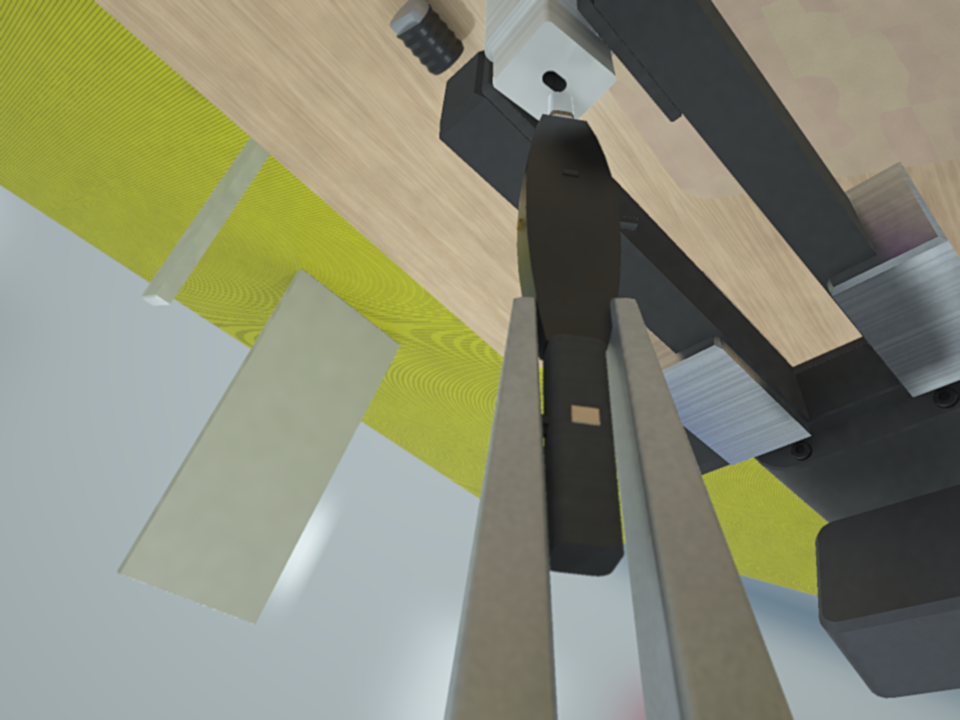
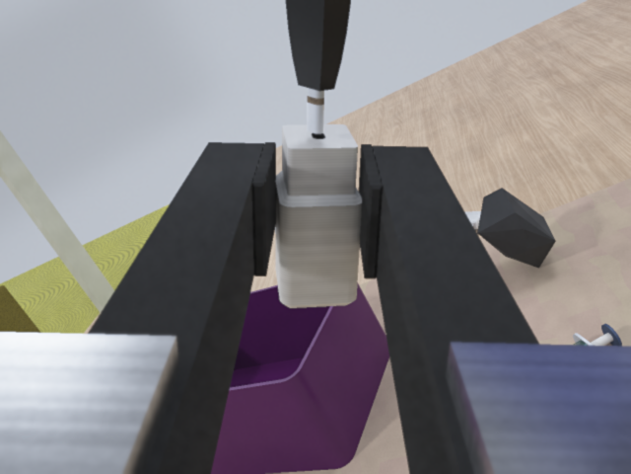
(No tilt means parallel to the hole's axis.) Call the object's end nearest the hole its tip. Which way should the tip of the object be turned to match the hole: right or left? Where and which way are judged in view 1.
Left
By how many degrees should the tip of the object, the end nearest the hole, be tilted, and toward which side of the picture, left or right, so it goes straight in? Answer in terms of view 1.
2° to the left
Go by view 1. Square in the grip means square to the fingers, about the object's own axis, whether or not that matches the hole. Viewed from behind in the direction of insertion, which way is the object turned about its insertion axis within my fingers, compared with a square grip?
Clockwise
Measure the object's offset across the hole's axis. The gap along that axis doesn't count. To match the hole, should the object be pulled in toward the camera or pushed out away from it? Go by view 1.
Pulled in
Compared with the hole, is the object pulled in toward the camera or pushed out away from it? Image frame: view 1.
Pushed out
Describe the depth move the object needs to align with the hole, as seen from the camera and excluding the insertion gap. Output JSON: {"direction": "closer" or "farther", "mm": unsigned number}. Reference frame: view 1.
{"direction": "closer", "mm": 2}
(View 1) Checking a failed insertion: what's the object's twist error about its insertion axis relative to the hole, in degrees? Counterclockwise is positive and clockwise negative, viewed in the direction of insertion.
30°
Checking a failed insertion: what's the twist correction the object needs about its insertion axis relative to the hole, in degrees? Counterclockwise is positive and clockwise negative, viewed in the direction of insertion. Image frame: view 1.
-30°
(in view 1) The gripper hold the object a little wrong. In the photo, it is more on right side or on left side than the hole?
Right side
